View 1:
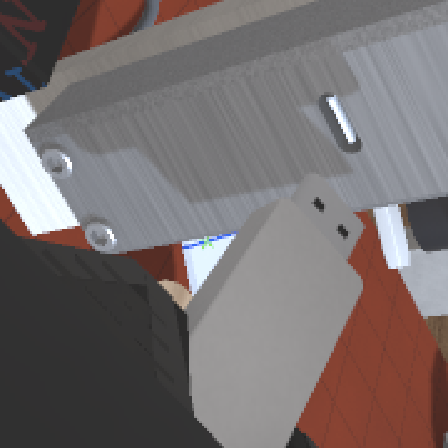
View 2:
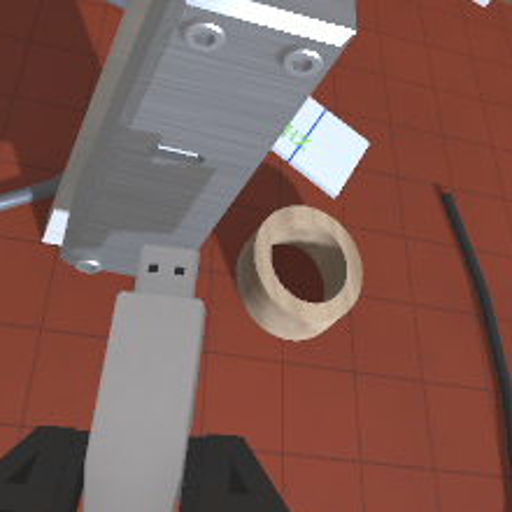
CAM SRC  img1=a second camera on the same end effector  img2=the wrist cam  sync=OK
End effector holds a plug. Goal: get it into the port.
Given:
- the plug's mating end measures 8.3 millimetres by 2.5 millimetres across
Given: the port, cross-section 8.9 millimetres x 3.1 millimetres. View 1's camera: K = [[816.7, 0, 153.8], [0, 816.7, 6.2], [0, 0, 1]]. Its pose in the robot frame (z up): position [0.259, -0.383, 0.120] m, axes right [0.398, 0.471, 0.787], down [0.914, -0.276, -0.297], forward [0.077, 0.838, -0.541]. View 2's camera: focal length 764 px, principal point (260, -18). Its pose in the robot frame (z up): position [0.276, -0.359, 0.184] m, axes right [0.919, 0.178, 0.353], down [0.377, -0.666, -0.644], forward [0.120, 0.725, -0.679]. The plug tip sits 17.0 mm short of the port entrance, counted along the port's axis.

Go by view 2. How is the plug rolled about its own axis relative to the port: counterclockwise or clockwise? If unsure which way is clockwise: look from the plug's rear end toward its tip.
Counterclockwise
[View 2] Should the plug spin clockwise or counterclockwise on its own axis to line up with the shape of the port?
Clockwise
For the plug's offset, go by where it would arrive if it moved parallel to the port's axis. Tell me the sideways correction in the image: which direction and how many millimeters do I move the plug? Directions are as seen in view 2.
Left, 0.7 mm
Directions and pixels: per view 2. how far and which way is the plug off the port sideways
0.7 mm right
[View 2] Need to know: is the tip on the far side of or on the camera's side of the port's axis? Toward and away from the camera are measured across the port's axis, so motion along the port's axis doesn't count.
Camera's side
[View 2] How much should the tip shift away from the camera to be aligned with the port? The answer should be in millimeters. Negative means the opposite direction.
3.5
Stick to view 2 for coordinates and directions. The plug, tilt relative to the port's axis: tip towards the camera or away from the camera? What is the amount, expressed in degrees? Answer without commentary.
Towards, 9 degrees
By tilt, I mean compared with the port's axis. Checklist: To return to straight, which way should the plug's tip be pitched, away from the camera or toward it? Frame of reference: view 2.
The tip should be pitched 9° away from the camera.
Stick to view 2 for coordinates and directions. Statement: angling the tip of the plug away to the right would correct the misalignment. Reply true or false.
false
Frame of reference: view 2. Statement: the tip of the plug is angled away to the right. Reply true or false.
true
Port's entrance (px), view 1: (339, 123)
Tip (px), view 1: (334, 201)
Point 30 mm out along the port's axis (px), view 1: (270, 291)
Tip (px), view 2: (171, 247)
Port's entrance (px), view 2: (177, 155)
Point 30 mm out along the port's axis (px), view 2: (152, 352)
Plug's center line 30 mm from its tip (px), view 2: (130, 503)
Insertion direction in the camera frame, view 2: [0.04, -0.72, 0.70]
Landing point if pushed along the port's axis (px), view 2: (183, 144)
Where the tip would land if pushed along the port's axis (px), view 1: (366, 117)
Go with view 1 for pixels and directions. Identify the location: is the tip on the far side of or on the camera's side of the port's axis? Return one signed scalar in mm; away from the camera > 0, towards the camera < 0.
-2.4
